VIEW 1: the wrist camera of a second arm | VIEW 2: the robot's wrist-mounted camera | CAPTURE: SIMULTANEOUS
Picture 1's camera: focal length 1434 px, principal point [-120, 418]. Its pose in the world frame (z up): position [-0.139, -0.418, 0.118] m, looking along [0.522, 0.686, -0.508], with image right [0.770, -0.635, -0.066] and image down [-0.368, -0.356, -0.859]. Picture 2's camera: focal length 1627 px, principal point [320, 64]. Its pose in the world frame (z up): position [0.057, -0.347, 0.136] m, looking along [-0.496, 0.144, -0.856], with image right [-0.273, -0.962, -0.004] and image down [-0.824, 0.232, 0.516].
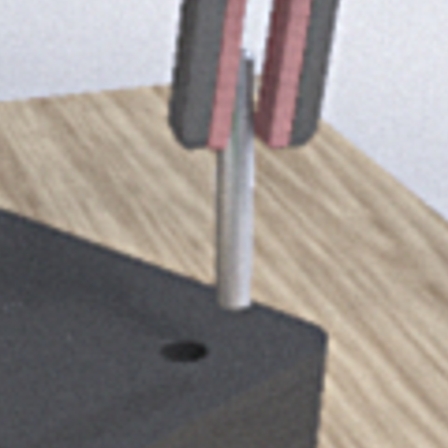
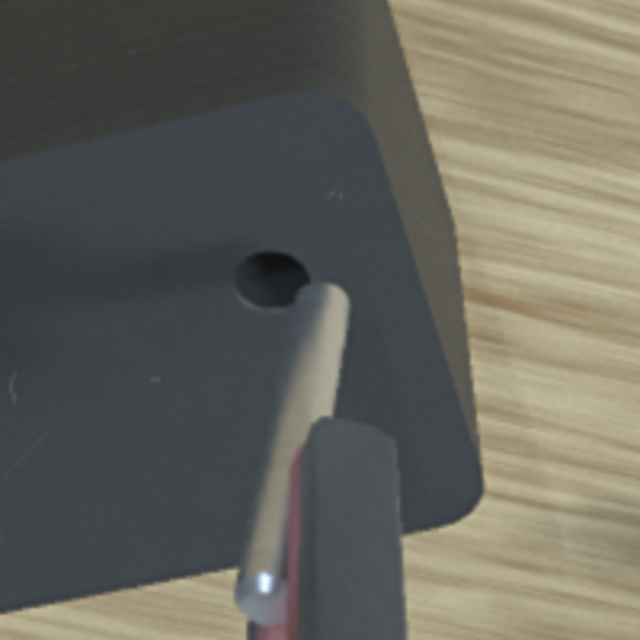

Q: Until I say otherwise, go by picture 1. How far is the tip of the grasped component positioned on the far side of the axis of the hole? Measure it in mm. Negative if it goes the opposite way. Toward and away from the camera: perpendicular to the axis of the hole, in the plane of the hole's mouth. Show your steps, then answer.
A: Picture 1: tip at [232, 306], hole at [183, 350]
Picture 2: tip at [323, 299], hole at [271, 282]
Let g be the gap along the axis, d the offset away from picture 1's camera, and s the offset to the right in picture 1
s ≈ 5.4 mm
In picture 1 it looks 5.2 mm out along the axis: 0.88 g + 0.47 d - 0.01 s = 5.2
In picture 2 it looks 3.9 mm across the axis (right is positive): -0.84 d + 0.55 s = 3.9
Solving: g = 6.6 mm, d = -1.1 mm
Answer: -1.1
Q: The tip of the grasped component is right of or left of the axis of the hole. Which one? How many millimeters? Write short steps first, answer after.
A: Tip at [232, 306], hole at [183, 350]
Gap along the axis ≈ 6.6 mm
Pushed straight in, it lands at [229, 357]
Its miss has a component of 46.4 px right
Scale that way ≈ 8.64 px/mm
Offset = 46.4 / 8.64 = 5.4 mm
Answer: 5.4 mm right
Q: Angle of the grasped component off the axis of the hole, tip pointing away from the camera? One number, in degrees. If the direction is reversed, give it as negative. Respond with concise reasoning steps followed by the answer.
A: Tip at [232, 306]
20 mm back along its center line: [234, 135]
If it were straight, that would be at [243, 141]
The difference has a component of 6.8 px away from the camera
At about 3.17 px/mm, that's 6.8 / 3.17 = 2.1 mm
Its back end leans asin(2.1 / 20) = 6° that way, so its tip points towards the camera
Answer: -6
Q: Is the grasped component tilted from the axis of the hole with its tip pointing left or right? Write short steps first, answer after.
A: Tip at [232, 306]
20 mm back along its center line: [234, 135]
If it were straight, that would be at [243, 141]
The difference has a component of 8.3 px left
At about 9.42 px/mm, that's 8.3 / 9.42 = 0.9 mm
Its back end leans asin(0.9 / 20) = 3° that way, so its tip points right
Answer: Right
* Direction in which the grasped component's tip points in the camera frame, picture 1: [0.09, 0.91, 0.41]
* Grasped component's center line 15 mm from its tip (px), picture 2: [297, 439]
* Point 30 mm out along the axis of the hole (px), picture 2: [257, 584]
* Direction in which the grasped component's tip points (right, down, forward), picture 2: [0.12, -0.49, 0.86]
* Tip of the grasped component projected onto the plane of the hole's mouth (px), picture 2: [323, 244]
